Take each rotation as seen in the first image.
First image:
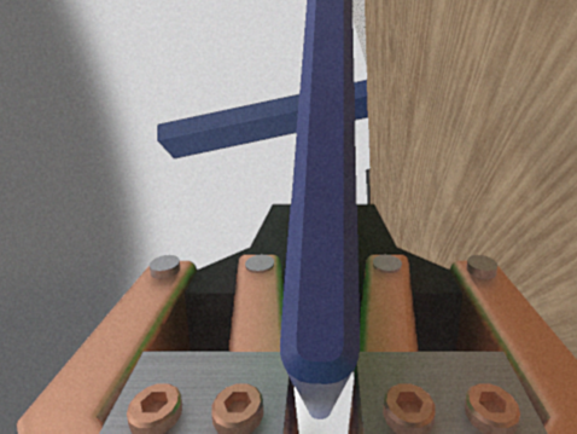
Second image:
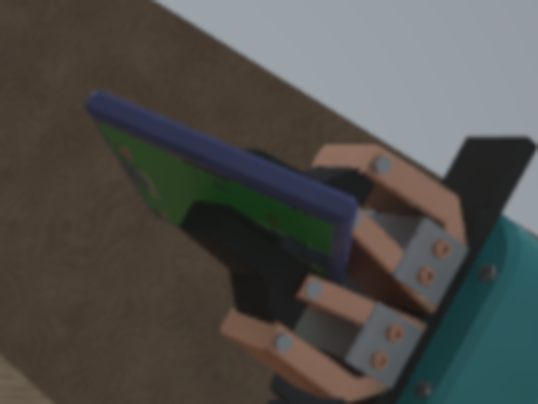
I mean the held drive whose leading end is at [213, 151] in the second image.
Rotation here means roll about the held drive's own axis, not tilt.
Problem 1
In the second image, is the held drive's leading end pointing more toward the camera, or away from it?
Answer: toward
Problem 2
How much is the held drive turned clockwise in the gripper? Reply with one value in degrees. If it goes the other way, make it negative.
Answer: 2
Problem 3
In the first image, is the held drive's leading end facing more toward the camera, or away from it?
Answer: away
